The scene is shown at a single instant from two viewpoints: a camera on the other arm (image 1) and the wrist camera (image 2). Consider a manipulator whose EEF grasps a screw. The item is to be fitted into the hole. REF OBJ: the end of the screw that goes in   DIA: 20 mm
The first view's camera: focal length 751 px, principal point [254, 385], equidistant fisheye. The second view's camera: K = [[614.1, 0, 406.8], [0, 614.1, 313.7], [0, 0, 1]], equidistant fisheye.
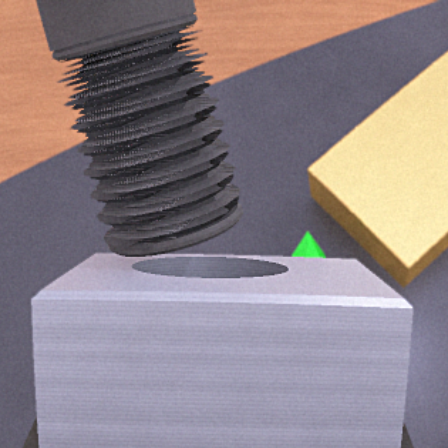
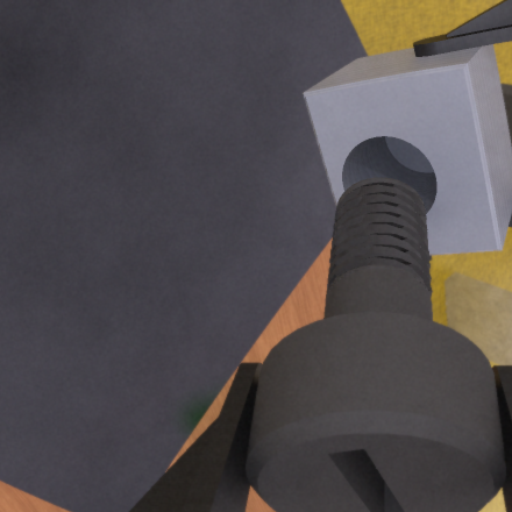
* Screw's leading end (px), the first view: [176, 230]
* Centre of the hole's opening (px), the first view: [210, 266]
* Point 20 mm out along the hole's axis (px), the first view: [213, 118]
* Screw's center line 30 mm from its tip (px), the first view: [119, 17]
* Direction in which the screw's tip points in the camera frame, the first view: [0.21, 0.85, 0.49]
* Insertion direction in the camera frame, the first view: [-0.03, 0.96, 0.29]
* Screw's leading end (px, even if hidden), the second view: [380, 212]
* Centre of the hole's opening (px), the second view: [388, 182]
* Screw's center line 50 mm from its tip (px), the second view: [376, 407]
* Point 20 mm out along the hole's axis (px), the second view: [359, 223]
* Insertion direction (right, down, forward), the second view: [0.25, -0.56, 0.79]
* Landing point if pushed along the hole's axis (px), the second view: [386, 203]
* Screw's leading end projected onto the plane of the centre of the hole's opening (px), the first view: [175, 263]

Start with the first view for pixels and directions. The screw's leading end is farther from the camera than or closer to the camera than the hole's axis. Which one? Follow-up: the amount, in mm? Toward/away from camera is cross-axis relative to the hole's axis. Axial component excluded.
Farther, 1.9 mm

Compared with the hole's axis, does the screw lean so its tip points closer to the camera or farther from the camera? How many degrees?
Farther, 12 deg
